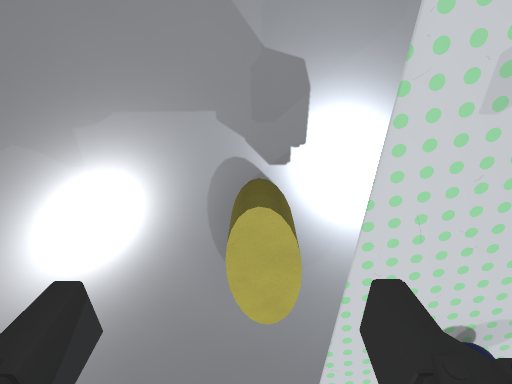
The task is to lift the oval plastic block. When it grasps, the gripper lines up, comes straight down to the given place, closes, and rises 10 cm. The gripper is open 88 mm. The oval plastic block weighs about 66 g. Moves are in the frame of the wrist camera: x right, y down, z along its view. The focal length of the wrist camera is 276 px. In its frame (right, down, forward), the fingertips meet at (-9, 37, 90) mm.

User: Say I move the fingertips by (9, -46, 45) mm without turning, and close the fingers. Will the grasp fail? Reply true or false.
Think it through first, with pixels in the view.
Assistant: Open fingertips: (165, 176) and (346, 174)
Their height above the table: 13 mm
Way in: clear.
The fingers overlap it by 16 mm from their tips.
They meet a corner or a slope.
That's too steep for friction to hold.
Answer: true

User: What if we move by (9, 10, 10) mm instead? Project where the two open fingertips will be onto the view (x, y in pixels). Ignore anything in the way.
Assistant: (134, 324) and (377, 323)

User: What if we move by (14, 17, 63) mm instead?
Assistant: (185, 290) and (344, 289)

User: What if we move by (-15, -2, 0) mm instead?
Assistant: (49, 302) and (318, 301)
